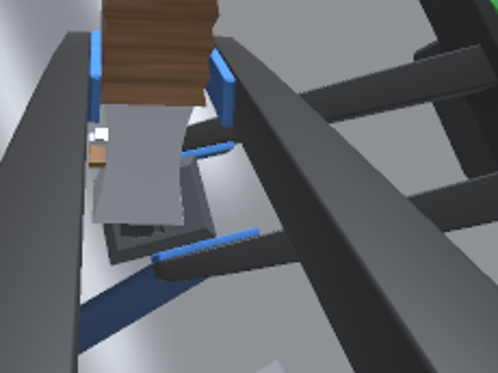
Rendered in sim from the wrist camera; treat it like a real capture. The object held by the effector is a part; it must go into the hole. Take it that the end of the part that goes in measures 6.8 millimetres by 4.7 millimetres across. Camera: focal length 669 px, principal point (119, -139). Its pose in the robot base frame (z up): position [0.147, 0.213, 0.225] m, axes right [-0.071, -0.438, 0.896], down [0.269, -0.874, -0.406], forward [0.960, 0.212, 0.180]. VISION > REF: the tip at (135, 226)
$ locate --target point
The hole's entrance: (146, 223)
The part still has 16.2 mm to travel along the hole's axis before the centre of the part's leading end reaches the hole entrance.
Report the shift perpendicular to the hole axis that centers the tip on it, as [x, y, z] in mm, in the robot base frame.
[0.3, 0.1, 3.3]
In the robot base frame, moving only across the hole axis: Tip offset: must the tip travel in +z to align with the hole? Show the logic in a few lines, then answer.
Move right ≈ 2.9 mm, along [-0.07, -0.44, 0.90]
Move down in the image ≈ -1.6 mm, along [-0.28, -0.85, -0.44]
z: 2.9 × 0.9 + -1.6 × -0.44 = 3.3 mm
Final answer: yes
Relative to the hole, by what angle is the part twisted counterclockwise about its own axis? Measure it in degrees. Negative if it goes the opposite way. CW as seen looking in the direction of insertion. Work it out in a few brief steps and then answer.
Across its tip, its midline runs from (119, 226) to (151, 227)
Matched to the hole, that would run from (120, 229) to (151, 223)
So it's rolled about 13° clockwise
Final answer: -13
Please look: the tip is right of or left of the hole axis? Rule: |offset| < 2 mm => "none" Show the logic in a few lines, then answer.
Tip at (135, 226), hole at (146, 223)
Gap along the axis ≈ 16.2 mm
Pushed straight in, it lands at (134, 231)
Its miss has a component of 12.3 px left
Scale that way ≈ 4.32 px/mm
Offset = 12.3 / 4.32 = 2.8 mm
Final answer: left
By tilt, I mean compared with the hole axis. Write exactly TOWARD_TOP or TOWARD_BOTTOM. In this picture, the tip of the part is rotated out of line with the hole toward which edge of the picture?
TOWARD_BOTTOM
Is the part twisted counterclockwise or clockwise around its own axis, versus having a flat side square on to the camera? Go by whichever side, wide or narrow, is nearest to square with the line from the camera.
counterclockwise
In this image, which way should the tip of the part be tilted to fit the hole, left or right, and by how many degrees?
Right, 3 degrees
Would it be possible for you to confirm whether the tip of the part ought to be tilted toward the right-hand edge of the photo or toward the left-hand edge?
It ought to be tilted toward the right-hand edge.
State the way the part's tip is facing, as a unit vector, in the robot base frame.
[0.65, -0.68, -0.34]
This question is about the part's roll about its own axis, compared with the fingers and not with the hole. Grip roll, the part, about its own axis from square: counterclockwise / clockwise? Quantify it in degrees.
0°
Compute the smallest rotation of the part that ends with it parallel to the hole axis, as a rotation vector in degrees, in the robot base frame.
[-3, -17, 28]
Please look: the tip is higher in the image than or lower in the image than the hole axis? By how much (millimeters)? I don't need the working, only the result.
lower, 1.6 mm
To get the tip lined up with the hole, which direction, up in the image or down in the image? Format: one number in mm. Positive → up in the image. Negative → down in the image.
+1.6
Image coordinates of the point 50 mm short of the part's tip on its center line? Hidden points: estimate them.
(152, 37)
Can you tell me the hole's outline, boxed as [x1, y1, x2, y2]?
[129, 208, 163, 239]
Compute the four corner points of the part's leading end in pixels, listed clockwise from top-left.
(119, 216), (151, 216), (152, 237), (119, 236)
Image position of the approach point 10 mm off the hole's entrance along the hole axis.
(148, 220)
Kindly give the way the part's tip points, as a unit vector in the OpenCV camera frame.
[-0.05, 0.91, 0.42]
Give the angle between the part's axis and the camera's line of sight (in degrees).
37°
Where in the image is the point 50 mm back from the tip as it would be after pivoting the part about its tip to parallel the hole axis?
(144, 203)
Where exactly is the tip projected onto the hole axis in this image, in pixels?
(149, 218)
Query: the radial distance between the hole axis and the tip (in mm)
3.3 mm
